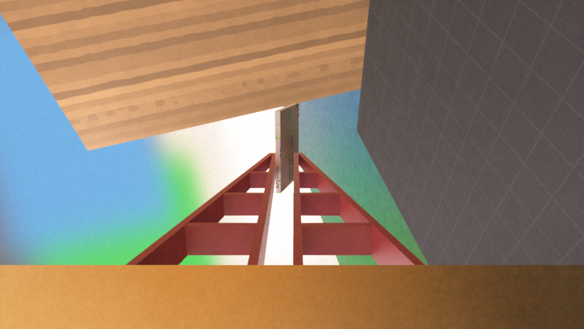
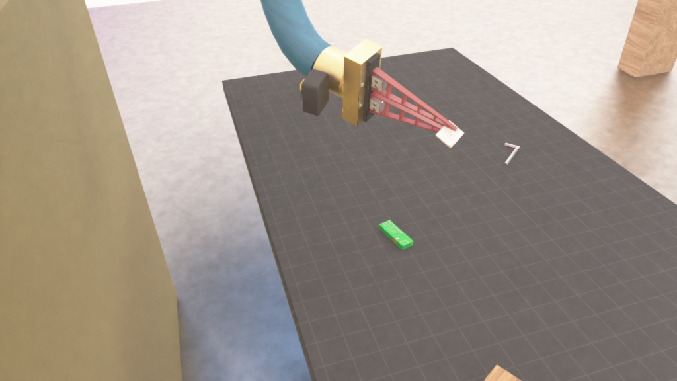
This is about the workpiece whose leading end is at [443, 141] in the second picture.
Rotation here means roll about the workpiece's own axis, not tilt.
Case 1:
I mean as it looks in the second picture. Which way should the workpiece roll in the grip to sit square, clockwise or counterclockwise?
Counterclockwise
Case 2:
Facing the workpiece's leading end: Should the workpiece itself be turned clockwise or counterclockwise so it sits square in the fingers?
Counterclockwise
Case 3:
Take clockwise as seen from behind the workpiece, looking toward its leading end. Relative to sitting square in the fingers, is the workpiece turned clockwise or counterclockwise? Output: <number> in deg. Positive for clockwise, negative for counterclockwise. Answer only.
-17.2
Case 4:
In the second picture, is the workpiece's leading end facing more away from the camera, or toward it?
Toward
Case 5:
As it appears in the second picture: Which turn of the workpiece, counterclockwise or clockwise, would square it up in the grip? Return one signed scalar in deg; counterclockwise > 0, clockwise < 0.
17.2
